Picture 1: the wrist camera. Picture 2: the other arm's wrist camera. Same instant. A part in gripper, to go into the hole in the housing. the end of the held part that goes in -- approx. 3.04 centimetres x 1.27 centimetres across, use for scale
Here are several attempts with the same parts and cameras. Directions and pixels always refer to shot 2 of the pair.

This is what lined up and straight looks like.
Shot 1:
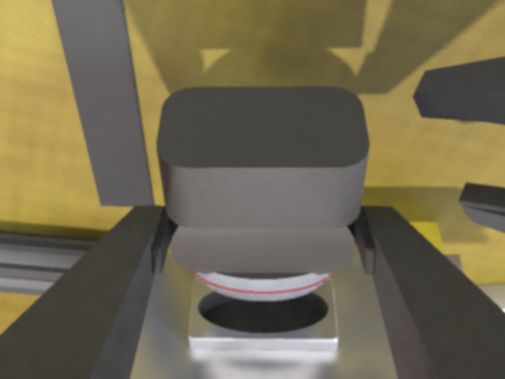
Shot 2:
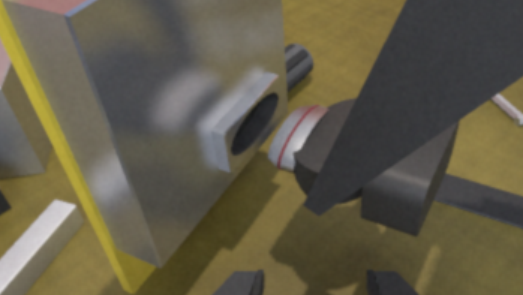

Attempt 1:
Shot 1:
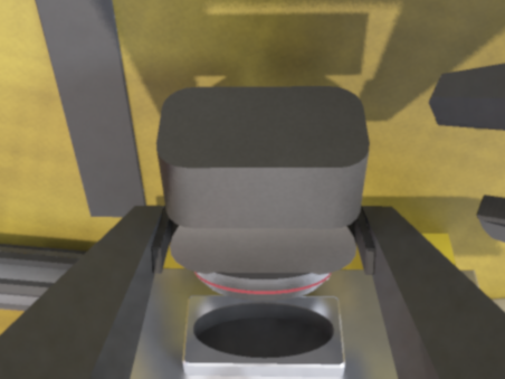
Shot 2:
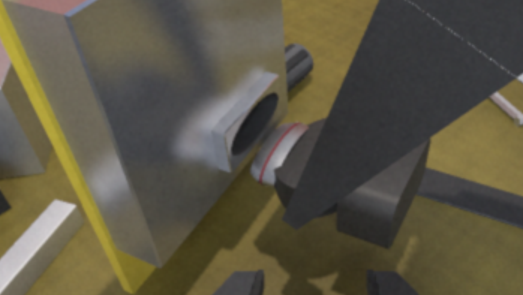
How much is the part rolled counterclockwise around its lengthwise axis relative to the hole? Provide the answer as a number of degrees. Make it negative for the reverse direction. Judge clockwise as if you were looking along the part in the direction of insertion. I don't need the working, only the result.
0
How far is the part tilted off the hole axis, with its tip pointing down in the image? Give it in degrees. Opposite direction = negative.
0
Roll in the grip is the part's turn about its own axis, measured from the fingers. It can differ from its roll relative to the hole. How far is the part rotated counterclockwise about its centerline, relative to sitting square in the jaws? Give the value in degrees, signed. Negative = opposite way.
0
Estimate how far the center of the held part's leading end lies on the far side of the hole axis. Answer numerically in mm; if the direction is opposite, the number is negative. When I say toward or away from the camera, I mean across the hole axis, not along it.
6.8
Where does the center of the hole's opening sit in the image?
(256, 123)

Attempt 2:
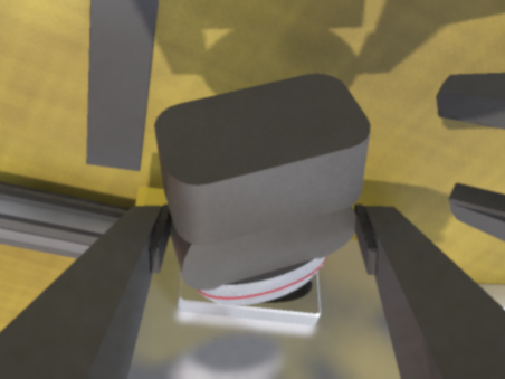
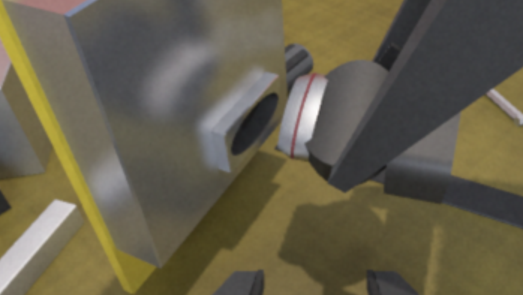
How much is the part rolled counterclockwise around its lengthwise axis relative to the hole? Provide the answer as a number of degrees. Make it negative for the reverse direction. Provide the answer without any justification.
19
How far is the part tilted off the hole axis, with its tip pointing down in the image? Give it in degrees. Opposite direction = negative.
6
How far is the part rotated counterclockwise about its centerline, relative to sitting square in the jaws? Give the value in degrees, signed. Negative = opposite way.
19
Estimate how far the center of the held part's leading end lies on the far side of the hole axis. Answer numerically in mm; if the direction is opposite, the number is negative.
-5.9
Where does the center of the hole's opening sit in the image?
(256, 123)

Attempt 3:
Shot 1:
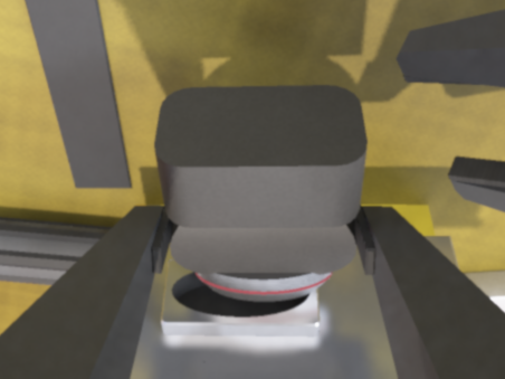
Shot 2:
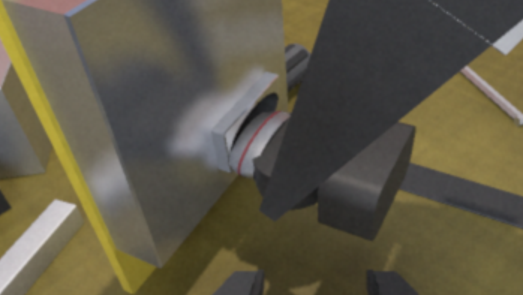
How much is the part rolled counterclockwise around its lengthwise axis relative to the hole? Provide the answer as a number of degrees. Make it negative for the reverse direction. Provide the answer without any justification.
0
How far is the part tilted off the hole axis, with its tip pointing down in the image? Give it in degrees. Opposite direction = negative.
0
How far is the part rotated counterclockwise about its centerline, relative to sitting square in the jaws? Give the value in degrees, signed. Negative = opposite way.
0
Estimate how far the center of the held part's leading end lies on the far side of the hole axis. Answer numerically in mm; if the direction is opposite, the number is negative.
-2.1
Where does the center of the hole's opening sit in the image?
(256, 123)

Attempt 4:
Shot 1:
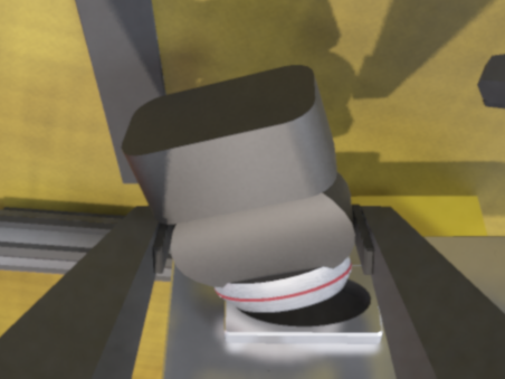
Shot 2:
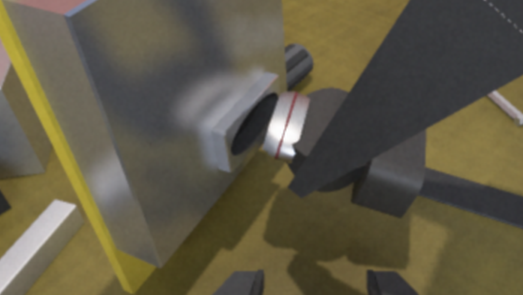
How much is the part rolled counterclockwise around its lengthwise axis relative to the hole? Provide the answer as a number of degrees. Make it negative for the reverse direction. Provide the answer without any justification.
0
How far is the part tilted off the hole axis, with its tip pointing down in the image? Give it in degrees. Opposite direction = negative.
-1
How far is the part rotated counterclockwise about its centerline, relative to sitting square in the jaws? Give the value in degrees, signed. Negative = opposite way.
-3
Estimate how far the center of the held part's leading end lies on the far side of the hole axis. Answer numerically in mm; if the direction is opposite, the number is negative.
2.1
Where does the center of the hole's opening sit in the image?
(256, 123)
